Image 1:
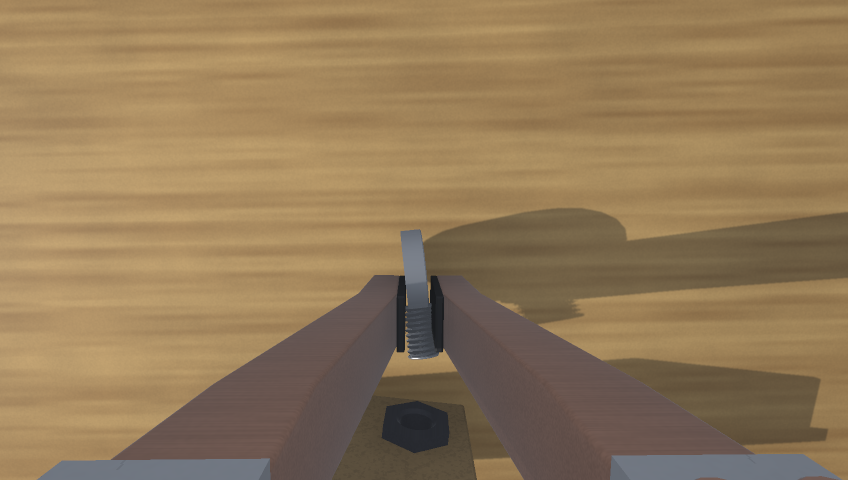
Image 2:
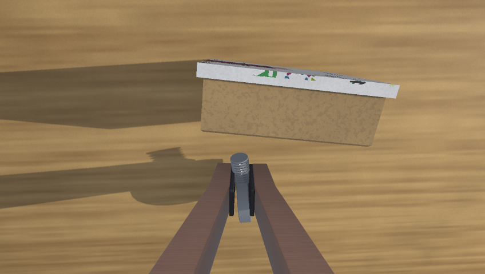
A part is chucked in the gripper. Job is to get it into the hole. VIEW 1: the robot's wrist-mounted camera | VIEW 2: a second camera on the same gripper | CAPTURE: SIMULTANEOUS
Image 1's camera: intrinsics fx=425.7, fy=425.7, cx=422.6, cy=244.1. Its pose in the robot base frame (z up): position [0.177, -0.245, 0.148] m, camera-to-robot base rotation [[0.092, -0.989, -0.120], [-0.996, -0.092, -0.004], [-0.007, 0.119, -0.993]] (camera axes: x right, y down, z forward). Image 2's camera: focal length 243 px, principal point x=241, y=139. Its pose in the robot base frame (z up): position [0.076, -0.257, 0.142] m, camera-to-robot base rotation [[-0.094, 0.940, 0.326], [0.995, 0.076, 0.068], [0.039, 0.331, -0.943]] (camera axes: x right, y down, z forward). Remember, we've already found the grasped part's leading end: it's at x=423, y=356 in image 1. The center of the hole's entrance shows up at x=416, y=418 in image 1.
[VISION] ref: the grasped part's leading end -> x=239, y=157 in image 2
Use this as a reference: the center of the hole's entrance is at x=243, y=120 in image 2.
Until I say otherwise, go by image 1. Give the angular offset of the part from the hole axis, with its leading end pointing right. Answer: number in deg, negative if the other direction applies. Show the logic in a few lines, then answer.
Leading end at x=423, y=356
30 mm back along its center line: x=413, y=259
If it were straight, that would be at x=434, y=260
The difference has a component of 21.7 px left
At about 3.28 px/mm, that's 21.7 / 3.28 = 6.6 mm
Its rear end leans asin(6.6 / 30) = 13° that way, so its leading end points right
Answer: 13

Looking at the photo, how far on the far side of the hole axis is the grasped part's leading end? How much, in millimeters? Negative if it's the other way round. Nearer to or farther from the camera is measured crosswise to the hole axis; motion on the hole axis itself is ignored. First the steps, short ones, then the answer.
Image 1: leading end at x=423, y=356, hole at x=416, y=418
Image 2: leading end at x=239, y=157, hole at x=243, y=120
Let g be the gap along the axis, d the offset away from image 1's camera, and s the offset to the right in image 1
s ≈ 0.0 mm
In image 1 it looks 17.8 mm out along the axis: 0.87 g + 0.49 d = 17.8
In image 2 it looks 19.7 mm out along the axis: 0.97 g - 0.25 d + 0.03 s = 19.7
Solving: g = 20.4 mm, d = 0.2 mm
Answer: 0.2

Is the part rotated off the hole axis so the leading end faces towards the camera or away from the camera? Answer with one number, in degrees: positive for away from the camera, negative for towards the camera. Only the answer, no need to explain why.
-11
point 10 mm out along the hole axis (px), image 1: x=420, y=388
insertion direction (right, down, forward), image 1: [-0.11, 0.99, 0.12]
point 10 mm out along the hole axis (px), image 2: x=241, y=139
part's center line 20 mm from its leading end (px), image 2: x=242, y=185
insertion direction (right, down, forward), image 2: [0.11, -0.94, -0.33]
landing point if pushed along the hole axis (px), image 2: x=243, y=120
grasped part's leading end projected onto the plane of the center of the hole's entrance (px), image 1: x=416, y=418
